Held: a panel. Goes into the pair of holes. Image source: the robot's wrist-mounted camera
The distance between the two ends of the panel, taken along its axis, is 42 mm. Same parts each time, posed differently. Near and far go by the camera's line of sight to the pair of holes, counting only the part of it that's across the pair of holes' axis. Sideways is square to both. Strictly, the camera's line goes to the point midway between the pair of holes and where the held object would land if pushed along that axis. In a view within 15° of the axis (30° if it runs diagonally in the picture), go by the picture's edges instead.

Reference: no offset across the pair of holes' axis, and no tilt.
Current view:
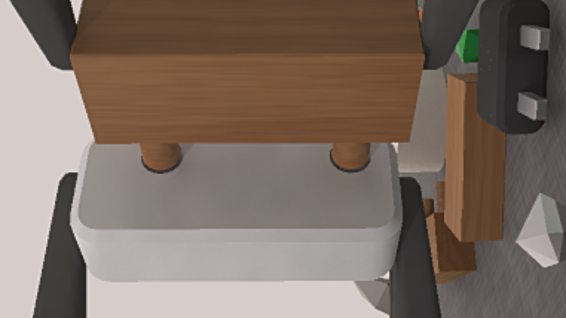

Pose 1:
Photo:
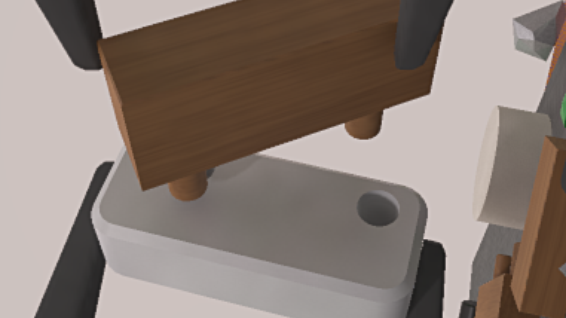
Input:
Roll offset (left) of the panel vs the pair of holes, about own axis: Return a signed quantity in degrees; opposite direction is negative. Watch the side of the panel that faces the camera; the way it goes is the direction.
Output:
-38

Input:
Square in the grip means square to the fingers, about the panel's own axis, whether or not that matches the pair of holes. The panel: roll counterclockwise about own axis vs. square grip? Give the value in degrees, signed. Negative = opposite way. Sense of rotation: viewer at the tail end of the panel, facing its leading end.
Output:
23

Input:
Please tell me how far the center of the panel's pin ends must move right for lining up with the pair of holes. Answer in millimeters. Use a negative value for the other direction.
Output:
1.4

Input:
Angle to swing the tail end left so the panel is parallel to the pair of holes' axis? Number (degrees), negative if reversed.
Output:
0

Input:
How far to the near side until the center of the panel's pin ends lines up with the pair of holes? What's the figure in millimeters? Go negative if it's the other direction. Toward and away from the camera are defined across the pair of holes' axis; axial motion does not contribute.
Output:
6.8

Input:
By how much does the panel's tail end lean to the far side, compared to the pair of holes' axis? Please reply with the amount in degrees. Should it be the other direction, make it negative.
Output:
0

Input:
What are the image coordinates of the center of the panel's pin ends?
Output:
(278,155)

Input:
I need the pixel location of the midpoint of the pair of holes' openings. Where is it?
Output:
(284,186)

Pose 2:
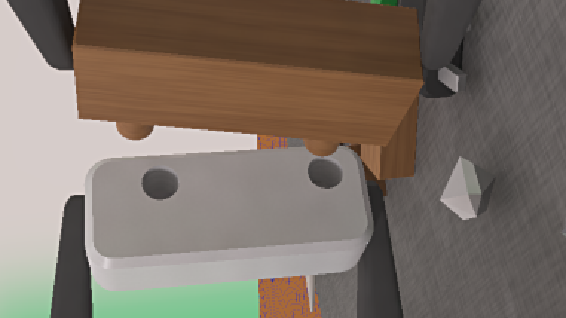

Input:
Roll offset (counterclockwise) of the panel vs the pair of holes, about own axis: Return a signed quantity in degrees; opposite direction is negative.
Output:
-8

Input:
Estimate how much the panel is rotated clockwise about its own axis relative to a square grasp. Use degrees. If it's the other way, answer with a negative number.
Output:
1

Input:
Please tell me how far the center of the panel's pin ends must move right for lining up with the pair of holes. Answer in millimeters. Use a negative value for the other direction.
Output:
5.0

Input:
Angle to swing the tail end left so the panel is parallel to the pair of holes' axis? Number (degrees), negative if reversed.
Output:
3

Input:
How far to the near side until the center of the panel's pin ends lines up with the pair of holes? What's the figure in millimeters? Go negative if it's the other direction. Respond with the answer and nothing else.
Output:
-1.4

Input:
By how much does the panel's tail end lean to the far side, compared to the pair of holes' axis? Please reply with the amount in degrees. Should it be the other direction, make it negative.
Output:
1

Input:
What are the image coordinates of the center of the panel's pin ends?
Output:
(229,133)

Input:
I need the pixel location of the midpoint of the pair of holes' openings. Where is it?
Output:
(244,177)

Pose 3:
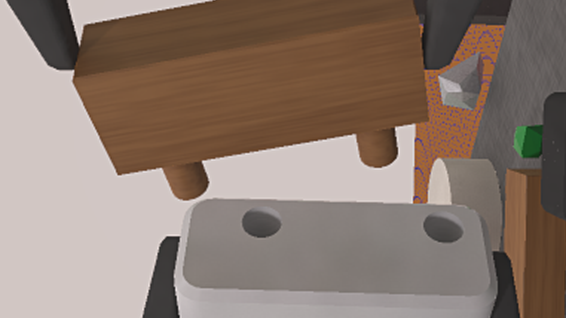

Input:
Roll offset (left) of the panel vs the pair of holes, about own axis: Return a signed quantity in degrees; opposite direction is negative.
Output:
-5

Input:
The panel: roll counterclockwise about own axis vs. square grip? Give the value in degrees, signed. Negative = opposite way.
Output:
3

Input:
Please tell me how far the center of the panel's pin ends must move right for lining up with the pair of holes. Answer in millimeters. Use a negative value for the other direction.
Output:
15.9

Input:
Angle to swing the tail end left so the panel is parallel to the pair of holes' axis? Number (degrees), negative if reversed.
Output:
-11

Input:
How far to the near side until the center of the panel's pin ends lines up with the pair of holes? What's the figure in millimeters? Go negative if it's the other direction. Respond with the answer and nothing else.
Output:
1.0

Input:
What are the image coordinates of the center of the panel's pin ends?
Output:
(284,171)

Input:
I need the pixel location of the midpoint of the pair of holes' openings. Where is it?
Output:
(352,224)

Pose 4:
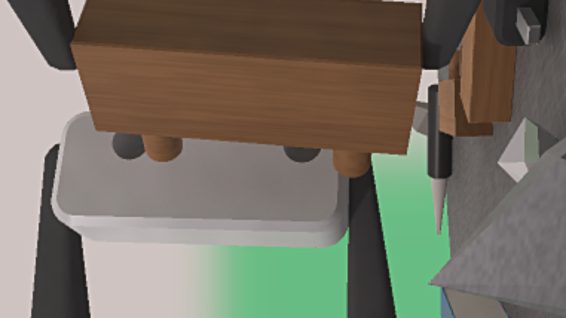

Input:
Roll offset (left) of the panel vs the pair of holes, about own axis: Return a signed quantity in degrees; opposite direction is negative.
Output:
2

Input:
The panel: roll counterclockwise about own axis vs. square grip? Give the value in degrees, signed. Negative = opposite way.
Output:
-6

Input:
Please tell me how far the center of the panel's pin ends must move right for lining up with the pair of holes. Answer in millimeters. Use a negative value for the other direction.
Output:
-7.2

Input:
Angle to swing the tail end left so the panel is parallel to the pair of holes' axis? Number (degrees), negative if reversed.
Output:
13

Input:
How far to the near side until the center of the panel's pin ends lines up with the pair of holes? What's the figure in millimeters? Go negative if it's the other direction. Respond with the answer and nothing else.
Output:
-12.2

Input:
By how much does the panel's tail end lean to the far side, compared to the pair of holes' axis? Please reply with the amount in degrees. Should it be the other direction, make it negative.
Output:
14

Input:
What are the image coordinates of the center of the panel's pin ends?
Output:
(257,155)

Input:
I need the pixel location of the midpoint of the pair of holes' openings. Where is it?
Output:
(215,142)

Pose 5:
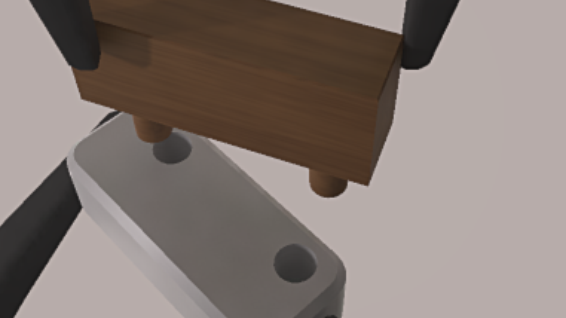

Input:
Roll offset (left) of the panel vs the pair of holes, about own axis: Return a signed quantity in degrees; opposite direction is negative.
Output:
-26

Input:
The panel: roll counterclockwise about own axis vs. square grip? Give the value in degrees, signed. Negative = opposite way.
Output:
-21

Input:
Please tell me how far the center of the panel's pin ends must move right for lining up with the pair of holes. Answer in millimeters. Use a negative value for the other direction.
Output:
-3.0

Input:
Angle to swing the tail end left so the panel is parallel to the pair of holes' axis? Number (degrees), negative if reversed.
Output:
0

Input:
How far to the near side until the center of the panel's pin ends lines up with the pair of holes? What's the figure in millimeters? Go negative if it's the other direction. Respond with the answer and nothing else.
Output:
7.4

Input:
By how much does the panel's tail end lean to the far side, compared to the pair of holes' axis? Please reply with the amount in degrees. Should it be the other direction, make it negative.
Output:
0

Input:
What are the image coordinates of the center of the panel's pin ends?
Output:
(239,155)

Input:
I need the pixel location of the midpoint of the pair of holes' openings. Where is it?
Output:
(230,202)

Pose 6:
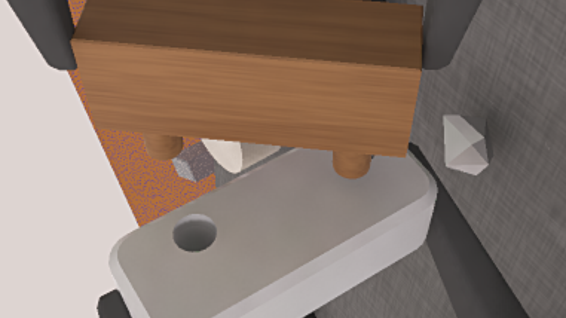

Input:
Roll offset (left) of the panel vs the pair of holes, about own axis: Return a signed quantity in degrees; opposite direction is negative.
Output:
39

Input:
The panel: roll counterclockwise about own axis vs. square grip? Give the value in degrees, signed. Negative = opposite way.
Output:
-7

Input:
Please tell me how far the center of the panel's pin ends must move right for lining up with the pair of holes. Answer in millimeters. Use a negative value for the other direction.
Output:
4.6

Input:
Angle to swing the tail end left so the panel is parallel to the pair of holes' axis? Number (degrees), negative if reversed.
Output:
0

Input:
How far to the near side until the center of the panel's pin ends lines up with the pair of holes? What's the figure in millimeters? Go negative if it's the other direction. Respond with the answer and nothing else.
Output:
7.5

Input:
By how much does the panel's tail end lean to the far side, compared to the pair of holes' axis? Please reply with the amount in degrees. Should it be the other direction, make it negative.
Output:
0

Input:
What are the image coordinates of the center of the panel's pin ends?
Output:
(257,155)

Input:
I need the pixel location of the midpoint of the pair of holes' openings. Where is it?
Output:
(279,188)

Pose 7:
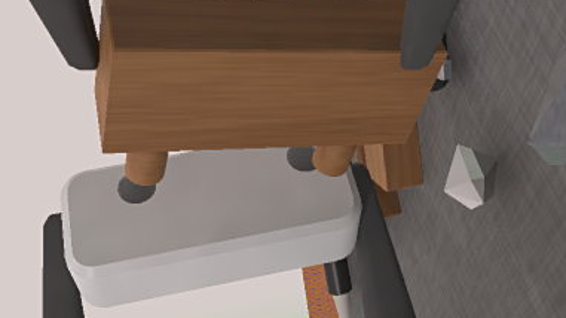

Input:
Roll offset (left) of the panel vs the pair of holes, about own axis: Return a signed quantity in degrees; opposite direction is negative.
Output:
0

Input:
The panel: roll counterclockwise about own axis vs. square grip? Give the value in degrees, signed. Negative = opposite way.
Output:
14

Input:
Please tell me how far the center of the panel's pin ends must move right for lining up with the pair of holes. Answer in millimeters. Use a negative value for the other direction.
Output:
-4.3

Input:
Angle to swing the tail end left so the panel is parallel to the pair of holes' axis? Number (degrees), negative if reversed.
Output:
13

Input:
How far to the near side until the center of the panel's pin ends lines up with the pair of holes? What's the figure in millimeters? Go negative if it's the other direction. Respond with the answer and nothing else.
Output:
-11.6

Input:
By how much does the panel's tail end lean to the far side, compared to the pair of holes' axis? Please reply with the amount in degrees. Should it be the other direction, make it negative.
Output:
9

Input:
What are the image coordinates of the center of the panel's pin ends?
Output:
(240,168)

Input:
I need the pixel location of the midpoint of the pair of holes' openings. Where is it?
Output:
(222,171)
